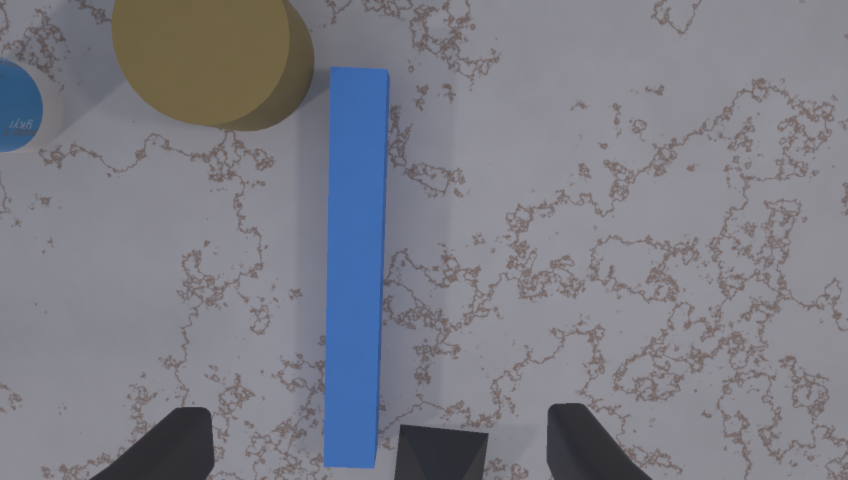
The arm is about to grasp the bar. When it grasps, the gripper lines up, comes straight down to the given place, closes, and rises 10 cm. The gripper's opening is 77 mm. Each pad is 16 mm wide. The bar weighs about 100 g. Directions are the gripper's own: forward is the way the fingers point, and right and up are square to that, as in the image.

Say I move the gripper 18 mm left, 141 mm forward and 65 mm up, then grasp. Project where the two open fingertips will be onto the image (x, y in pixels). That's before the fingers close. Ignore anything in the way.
(278, 157) and (443, 155)

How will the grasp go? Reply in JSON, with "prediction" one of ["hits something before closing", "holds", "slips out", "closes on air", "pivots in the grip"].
{"prediction": "holds"}

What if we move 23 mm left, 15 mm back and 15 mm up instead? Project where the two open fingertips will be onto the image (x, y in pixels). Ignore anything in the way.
(67, 405) and (453, 401)

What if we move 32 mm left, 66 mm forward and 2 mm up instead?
(191, 338) and (412, 336)

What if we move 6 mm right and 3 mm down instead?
(242, 453) and (574, 449)

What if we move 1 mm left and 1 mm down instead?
(207, 442) and (540, 438)

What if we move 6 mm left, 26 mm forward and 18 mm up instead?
(223, 331) and (506, 328)
